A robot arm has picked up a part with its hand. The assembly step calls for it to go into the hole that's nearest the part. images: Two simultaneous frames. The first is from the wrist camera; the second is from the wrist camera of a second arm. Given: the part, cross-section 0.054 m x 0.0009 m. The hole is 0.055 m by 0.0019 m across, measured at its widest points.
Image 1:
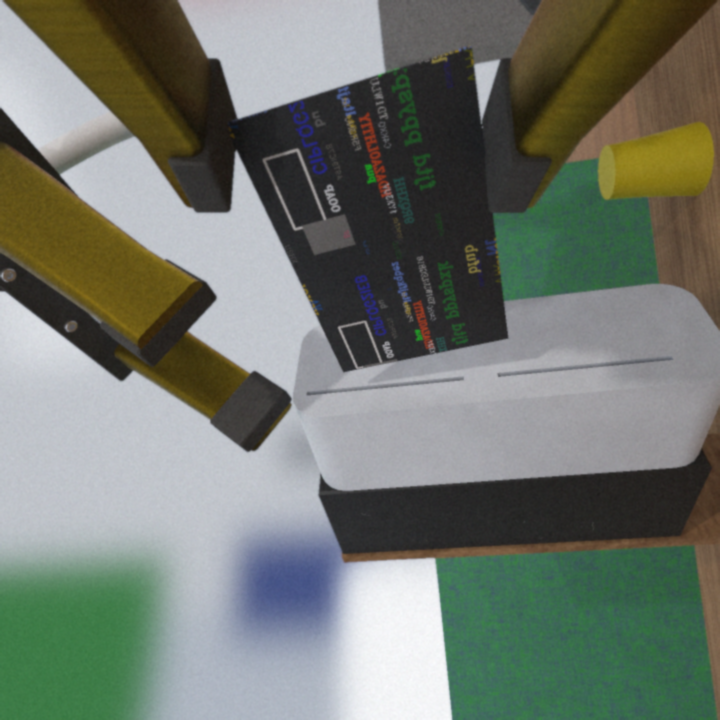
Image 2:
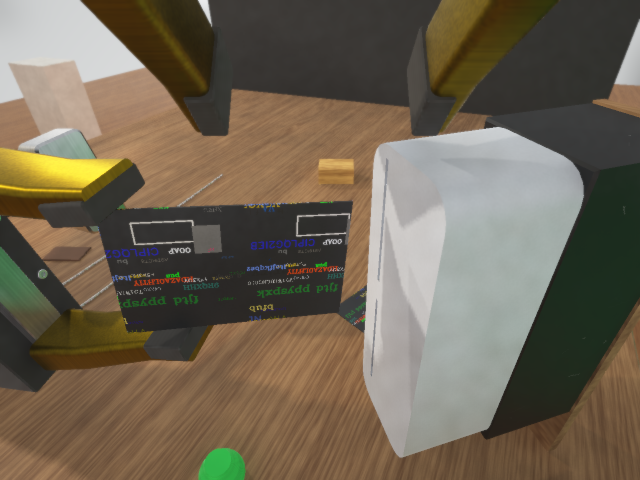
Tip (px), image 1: [423, 355]
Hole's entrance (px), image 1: [383, 386]
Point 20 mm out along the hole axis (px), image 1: [374, 343]
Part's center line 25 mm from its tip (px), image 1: [406, 299]
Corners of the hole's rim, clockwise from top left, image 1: [308, 391], [462, 376], [463, 380], [307, 395]
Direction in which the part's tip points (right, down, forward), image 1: [0.28, 0.65, 0.71]
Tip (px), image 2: [345, 261]
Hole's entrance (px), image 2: [382, 226]
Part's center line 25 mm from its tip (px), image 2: [283, 265]
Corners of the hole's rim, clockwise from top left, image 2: [386, 159], [388, 161], [379, 281], [377, 278]
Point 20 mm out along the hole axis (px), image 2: [332, 235]
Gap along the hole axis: 14 mm
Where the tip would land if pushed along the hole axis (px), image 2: [378, 254]
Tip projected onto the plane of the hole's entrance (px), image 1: [427, 385]
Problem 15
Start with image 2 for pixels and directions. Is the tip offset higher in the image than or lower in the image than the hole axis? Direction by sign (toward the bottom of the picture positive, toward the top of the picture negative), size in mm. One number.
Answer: 11
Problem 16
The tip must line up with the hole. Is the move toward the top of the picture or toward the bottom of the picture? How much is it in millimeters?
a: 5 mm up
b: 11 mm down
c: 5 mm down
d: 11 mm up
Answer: d
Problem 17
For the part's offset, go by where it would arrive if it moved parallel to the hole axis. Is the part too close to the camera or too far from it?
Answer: Too far
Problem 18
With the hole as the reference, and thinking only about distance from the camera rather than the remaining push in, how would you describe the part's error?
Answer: Further from the camera than the target
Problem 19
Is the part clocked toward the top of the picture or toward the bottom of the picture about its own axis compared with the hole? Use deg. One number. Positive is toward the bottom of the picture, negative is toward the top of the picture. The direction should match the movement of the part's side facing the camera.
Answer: -1.7
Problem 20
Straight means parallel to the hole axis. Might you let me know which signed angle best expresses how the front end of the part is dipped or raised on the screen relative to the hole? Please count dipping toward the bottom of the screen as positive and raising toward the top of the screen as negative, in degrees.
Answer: +7.4°
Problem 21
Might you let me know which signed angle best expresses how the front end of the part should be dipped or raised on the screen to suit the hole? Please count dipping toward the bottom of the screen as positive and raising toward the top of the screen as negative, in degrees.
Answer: -7.4°
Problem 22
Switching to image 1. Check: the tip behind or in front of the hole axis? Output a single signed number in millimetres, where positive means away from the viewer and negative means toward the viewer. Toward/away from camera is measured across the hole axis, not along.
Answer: -3
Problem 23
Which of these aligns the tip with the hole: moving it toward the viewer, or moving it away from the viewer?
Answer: Away
